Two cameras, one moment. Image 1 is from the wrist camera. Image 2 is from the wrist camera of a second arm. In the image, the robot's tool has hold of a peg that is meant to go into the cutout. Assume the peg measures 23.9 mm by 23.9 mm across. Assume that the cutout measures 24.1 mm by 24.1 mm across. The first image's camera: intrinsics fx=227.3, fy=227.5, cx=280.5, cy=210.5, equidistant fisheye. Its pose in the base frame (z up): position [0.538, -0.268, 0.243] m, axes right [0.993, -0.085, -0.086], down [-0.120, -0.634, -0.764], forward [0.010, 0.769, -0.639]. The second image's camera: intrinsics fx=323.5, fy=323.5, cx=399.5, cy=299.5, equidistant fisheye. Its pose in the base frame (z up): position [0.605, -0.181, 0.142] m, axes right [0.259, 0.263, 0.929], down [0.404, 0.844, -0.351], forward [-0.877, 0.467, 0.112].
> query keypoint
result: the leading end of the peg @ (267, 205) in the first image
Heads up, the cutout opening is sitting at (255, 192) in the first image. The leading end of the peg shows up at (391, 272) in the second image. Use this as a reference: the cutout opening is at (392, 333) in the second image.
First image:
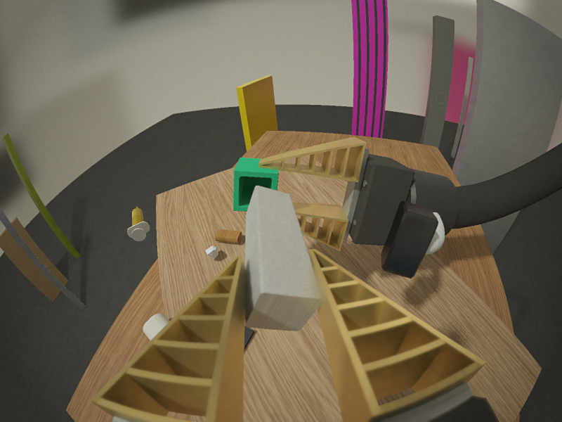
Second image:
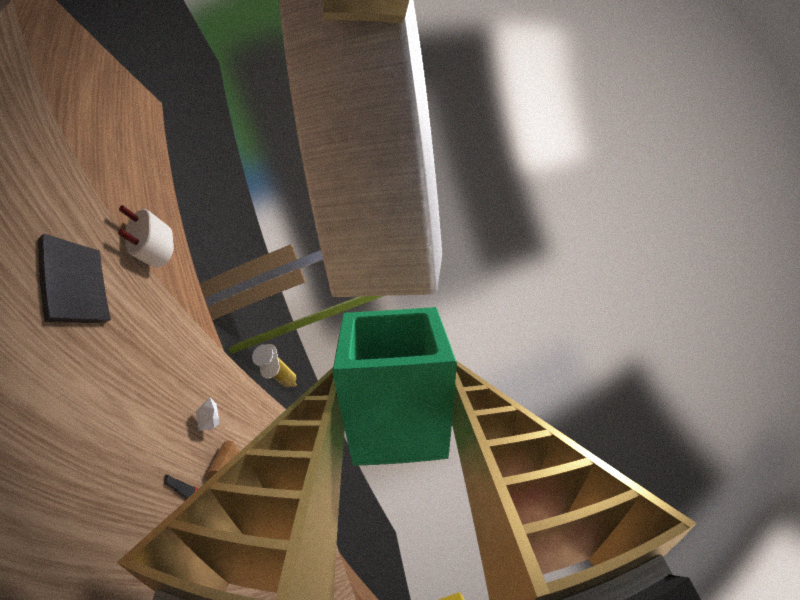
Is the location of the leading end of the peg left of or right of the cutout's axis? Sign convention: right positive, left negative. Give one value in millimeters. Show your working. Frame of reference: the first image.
Tip at (267, 205), cutout at (255, 192)
Gap along the axis ≈ 23.3 mm
Pushed straight in, it lands at (267, 192)
Its miss has a component of 12.4 px right
Scale that way ≈ 1.33 px/mm
Offset = 12.4 / 1.33 = 9.3 mm
So: 9.3

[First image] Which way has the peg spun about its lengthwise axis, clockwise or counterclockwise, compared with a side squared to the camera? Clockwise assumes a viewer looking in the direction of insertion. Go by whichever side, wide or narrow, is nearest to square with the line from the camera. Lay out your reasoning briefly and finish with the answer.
Across its tip, its midline runs from (250, 201) to (284, 209)
Square to the camera, that would run from (249, 207) to (285, 203)
So it's rolled about 24° clockwise
So: clockwise

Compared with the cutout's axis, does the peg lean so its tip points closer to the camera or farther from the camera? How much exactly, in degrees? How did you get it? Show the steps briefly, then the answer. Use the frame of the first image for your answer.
If it were straight, the peg would be seen about 25° from end-on
It's seen about 30° from end-on
Its back end leans 30 - 25 = 5° farther from the camera, so its tip points closer to the camera
So: closer, 5 degrees

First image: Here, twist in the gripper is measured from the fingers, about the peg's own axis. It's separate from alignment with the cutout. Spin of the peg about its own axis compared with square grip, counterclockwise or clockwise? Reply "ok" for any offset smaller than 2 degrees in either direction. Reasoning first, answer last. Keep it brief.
Across its tip, its midline runs from (250, 201) to (284, 209)
Square in the fingers, that would run from (249, 207) to (285, 203)
So it's rolled about 23° clockwise
So: clockwise

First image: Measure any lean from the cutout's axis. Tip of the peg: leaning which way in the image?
Left

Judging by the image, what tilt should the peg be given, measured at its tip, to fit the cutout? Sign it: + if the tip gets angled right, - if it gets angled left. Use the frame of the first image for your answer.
3°

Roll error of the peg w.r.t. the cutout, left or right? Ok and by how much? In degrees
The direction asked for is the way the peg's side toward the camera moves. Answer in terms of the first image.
right, 14 degrees

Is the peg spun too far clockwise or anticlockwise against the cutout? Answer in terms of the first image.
clockwise
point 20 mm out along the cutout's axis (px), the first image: (253, 203)
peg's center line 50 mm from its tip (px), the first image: (274, 258)
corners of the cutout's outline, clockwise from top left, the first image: (239, 176), (272, 178), (269, 208), (238, 206)
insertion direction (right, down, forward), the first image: [-0.06, -0.44, 0.90]
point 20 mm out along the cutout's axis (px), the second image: (388, 271)
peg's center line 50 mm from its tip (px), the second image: (360, 61)
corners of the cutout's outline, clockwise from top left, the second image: (354, 317), (426, 312), (438, 353), (349, 359)
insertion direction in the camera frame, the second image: [0.04, 0.90, 0.43]
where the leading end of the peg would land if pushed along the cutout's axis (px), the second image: (395, 351)
